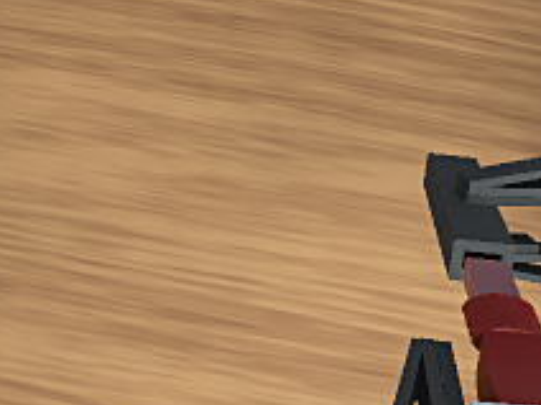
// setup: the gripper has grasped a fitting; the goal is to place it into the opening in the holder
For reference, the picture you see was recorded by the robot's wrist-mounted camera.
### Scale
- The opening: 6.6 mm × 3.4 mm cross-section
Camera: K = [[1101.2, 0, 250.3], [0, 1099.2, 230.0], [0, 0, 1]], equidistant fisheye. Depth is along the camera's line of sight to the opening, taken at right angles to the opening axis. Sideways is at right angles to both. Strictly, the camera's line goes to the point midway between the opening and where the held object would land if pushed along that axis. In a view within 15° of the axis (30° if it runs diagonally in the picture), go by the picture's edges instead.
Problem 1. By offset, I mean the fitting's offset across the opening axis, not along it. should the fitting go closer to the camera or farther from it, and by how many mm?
farther from the camera, 9.7 mm

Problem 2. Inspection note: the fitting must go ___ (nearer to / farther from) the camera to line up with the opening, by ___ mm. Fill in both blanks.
Farther from, 9.7 mm

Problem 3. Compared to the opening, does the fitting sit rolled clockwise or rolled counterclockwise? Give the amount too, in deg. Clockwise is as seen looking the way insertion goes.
0 degrees

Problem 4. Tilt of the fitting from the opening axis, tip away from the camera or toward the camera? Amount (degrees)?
0 degrees

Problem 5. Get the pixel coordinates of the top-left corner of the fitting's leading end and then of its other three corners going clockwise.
(467, 257), (502, 261), (499, 277), (465, 273)

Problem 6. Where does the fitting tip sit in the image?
(483, 267)

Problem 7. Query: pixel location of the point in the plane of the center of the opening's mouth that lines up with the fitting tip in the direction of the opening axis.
(464, 212)

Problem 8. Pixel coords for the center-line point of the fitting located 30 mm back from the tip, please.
(515, 360)

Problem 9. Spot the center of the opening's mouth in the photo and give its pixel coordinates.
(481, 262)
